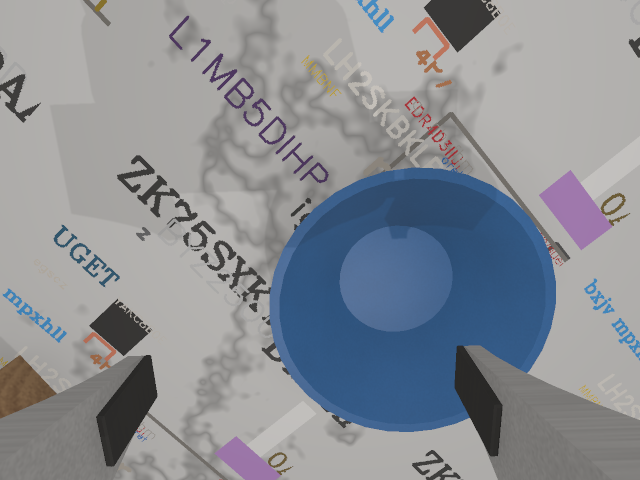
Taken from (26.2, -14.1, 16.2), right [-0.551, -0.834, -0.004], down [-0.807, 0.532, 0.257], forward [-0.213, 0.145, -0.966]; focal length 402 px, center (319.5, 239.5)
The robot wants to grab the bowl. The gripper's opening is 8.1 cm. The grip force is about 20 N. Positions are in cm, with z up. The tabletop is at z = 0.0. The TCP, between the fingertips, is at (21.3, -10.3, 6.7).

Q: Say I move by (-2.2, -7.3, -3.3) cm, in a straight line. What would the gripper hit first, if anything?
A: Nothing
